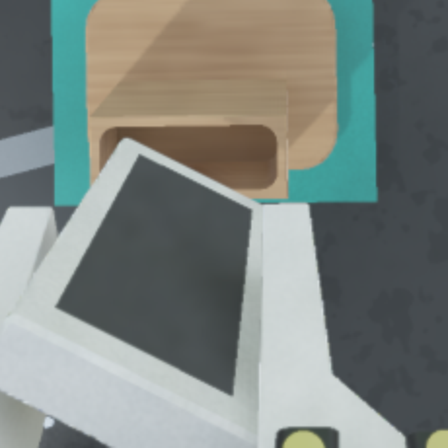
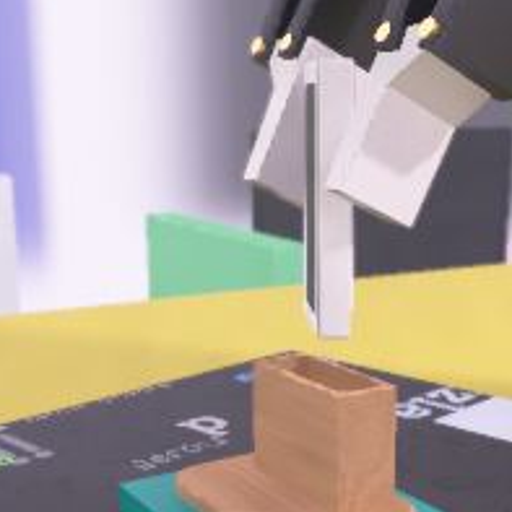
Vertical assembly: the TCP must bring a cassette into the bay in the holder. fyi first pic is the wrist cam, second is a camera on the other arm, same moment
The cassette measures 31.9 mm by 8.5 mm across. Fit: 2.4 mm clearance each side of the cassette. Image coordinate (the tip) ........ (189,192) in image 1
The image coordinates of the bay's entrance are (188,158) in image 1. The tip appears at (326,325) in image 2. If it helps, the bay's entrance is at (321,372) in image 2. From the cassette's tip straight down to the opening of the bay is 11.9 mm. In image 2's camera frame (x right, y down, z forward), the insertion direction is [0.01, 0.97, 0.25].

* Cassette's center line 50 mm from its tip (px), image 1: (142,336)
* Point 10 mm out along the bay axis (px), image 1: (182,175)
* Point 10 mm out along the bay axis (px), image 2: (321,334)
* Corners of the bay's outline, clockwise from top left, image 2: (263,360), (304,354), (385,385), (341,393)
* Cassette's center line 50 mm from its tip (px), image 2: (327,126)
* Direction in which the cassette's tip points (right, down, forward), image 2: [0.01, 0.97, 0.25]
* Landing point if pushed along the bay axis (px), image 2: (326,369)
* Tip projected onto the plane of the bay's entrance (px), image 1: (196,170)

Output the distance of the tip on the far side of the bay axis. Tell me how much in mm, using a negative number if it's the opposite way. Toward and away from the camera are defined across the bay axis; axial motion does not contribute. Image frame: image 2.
2.7

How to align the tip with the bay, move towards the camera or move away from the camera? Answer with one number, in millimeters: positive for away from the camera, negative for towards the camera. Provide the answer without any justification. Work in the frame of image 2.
-2.7

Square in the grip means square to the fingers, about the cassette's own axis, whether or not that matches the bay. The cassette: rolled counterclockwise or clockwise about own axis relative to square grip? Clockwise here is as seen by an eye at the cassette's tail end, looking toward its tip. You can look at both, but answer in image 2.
Clockwise

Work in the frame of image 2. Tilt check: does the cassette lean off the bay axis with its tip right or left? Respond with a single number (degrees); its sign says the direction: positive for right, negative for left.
0

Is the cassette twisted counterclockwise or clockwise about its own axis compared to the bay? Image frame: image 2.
Clockwise

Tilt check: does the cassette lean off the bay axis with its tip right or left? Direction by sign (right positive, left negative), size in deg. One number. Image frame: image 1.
0
